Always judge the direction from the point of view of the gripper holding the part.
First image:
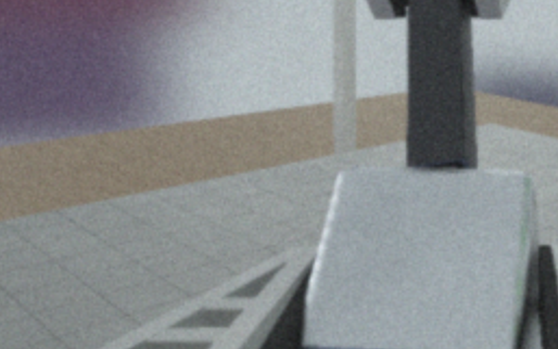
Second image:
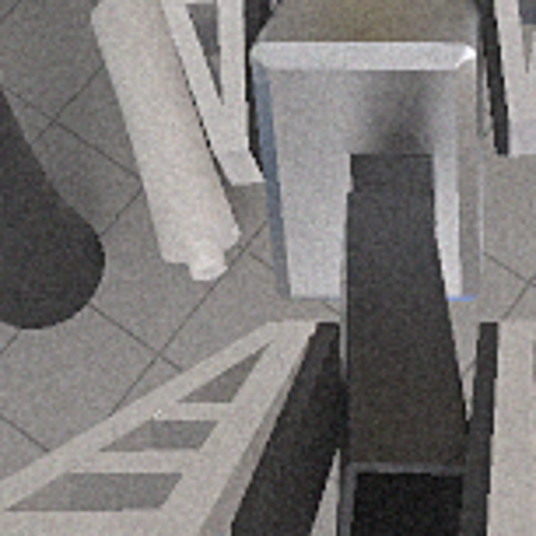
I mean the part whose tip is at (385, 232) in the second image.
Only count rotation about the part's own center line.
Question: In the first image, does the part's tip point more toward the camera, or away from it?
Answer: toward

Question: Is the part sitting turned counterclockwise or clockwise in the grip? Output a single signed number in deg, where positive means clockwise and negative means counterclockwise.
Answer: 8
